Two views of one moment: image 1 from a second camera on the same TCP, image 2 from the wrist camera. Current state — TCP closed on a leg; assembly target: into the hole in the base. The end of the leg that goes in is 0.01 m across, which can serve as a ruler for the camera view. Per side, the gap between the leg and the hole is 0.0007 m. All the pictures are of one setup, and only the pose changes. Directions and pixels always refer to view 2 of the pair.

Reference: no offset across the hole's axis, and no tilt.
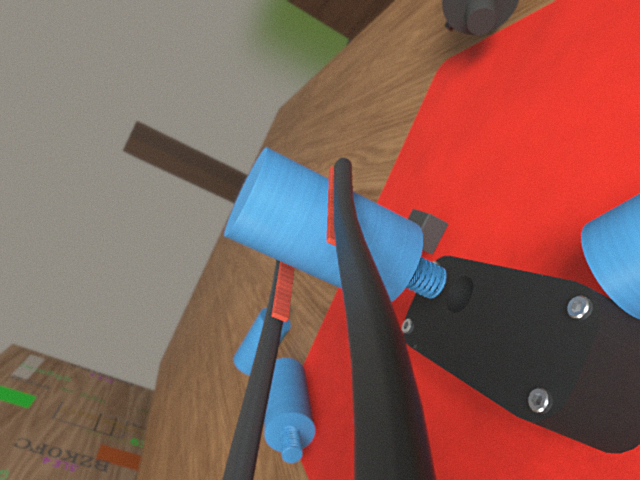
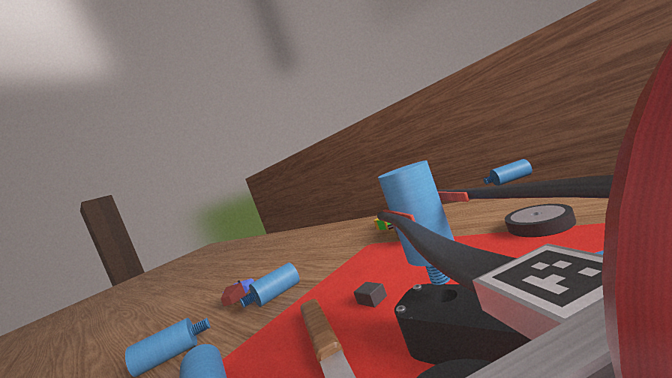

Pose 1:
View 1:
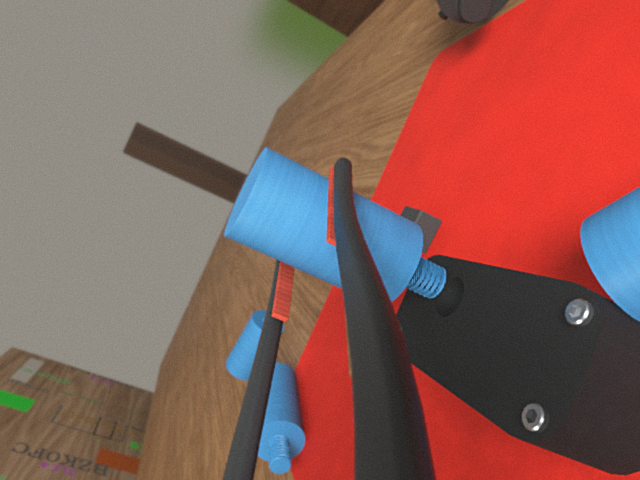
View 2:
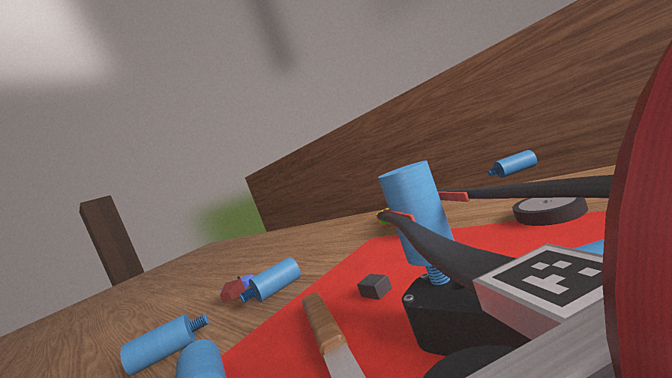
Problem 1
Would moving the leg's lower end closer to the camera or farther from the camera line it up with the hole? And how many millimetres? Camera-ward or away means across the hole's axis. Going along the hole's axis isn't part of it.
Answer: closer, 6.1 mm

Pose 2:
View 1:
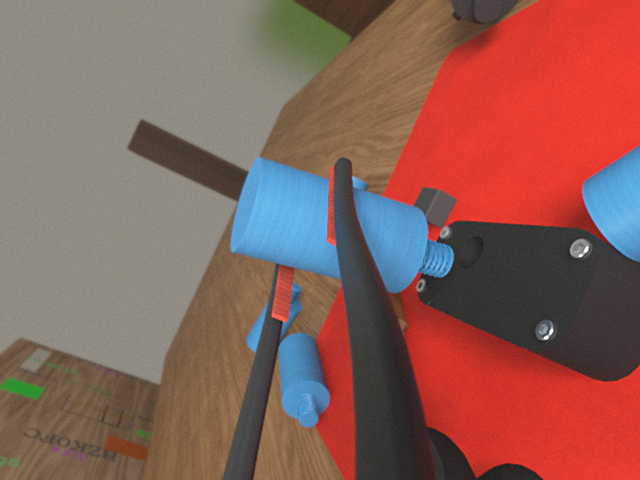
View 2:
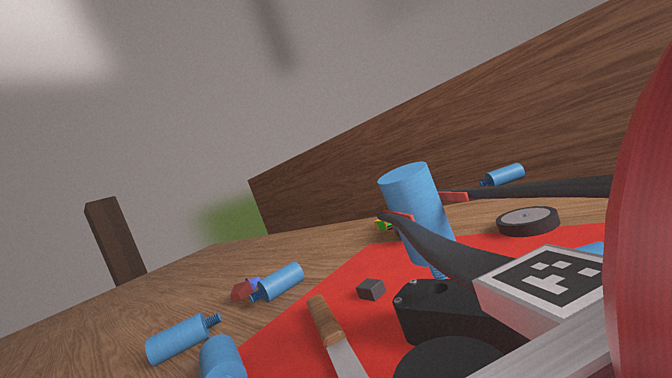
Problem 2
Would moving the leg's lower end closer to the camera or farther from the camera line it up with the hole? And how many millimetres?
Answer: farther, 11.3 mm

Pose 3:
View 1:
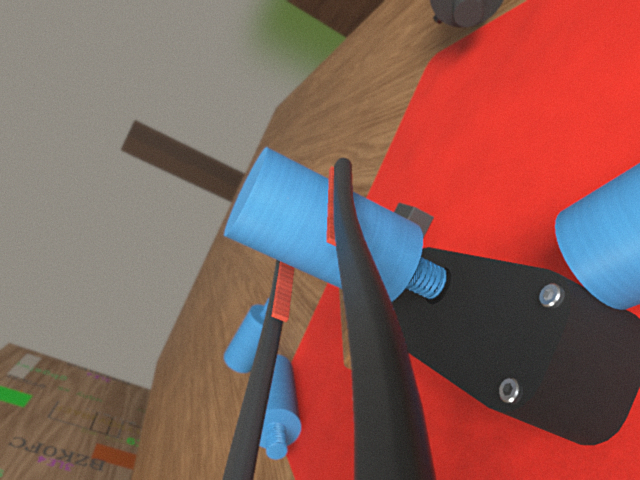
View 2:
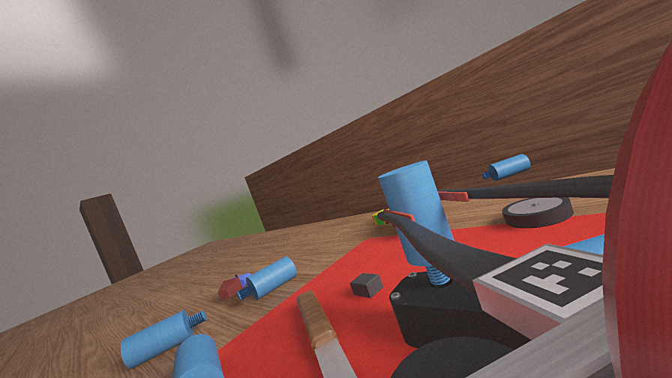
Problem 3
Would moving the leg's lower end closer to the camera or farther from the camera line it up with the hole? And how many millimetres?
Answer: closer, 0.4 mm

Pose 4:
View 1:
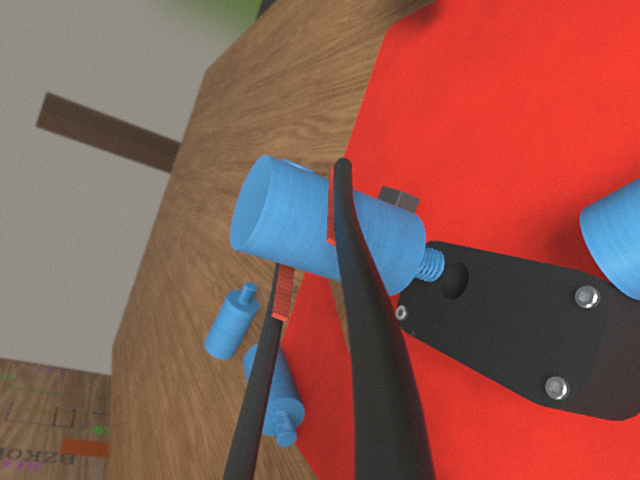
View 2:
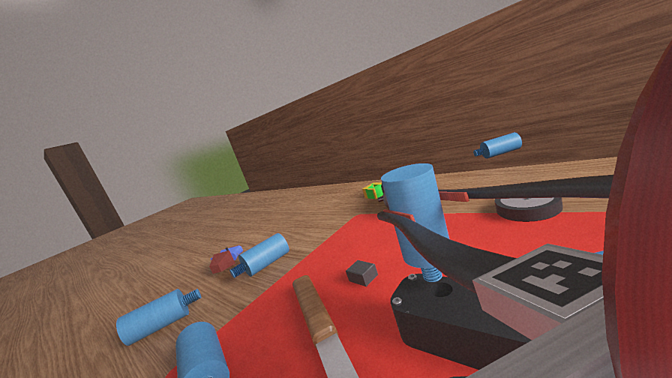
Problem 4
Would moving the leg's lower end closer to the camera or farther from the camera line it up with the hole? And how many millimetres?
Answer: closer, 3.6 mm

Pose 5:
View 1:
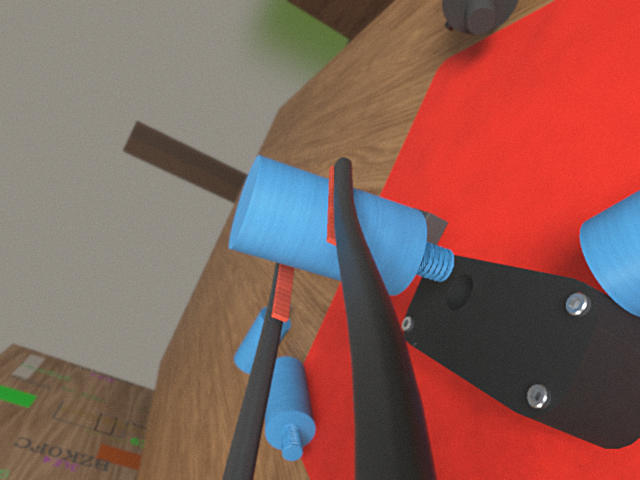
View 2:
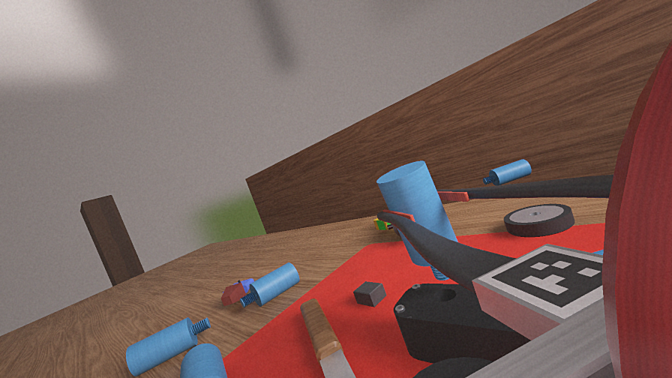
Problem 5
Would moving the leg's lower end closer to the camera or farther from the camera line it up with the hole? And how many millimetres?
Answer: closer, 3.9 mm
